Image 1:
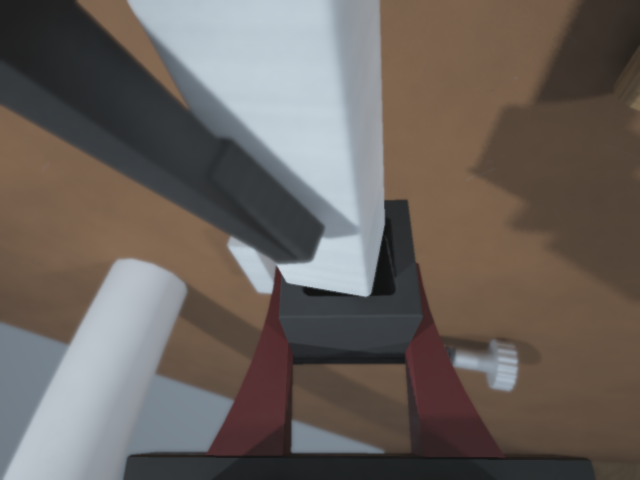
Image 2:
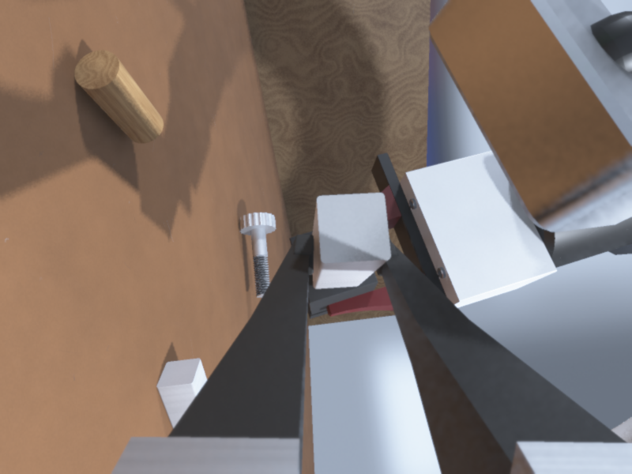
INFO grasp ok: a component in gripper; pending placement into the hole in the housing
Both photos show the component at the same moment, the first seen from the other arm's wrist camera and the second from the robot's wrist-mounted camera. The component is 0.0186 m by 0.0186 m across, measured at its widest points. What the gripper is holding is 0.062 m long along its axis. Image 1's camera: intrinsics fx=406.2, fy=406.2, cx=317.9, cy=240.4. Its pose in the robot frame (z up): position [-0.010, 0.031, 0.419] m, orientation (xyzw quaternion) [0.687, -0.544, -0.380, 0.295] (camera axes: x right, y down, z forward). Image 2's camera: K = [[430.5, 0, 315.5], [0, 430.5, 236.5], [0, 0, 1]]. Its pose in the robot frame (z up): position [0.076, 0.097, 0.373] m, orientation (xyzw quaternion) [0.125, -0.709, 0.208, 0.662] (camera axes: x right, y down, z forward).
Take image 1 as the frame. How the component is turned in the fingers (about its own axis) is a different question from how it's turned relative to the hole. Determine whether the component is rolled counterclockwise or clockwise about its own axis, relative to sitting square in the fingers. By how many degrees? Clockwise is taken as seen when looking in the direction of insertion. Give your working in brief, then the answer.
Across its leading end, its midline runs from [295, 244] to [378, 256]
Square in the fingers, that would run from [296, 241] to [377, 259]
So it's rolled about 5° counterclockwise
Answer: 5° counterclockwise

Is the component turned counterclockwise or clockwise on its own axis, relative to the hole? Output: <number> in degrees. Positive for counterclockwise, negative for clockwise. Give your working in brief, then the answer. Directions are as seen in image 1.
Across its leading end, its midline runs from [295, 244] to [378, 256]
Matched to the hole, that would run from [293, 253] to [378, 247]
So it's rolled about 14° clockwise
Answer: -14

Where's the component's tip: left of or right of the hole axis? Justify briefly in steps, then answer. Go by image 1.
Leading end at [335, 250], hole at [348, 253]
Gap along the axis ≈ 1.4 mm
Pushed straight in, it lands at [335, 253]
Its miss has a component of 12.3 px left
Scale that way ≈ 4.54 px/mm
Offset = 12.3 / 4.54 = 2.7 mm
Answer: left

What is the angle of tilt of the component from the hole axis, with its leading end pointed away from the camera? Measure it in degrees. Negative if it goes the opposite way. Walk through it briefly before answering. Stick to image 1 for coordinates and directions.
If it were straight, the component would be seen about 29° from end-on
It's seen about 28° from end-on
Its tail end leans 29 - 28 = 1° closer to the camera, so its leading end points farther from the camera
Answer: 1

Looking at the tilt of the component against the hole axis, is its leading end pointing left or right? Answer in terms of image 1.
right

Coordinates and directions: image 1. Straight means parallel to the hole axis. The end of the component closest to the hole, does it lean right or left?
It leans right.

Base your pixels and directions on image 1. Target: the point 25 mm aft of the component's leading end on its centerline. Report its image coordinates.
[318, 180]

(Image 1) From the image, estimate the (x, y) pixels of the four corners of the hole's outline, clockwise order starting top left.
[304, 217], [389, 215], [397, 294], [302, 295]

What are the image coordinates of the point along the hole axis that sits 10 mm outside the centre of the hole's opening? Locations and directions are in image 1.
[348, 229]

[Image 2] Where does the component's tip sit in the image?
[334, 264]

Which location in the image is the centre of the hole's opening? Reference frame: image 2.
[332, 259]

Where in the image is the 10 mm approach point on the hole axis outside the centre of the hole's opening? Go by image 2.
[333, 252]

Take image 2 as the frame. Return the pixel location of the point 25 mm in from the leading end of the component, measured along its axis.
[340, 253]

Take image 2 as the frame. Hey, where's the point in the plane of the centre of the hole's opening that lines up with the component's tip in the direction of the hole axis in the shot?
[334, 265]

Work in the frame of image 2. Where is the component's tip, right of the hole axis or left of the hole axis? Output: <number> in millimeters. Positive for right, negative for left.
0.7

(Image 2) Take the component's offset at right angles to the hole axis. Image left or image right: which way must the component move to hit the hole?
Image left
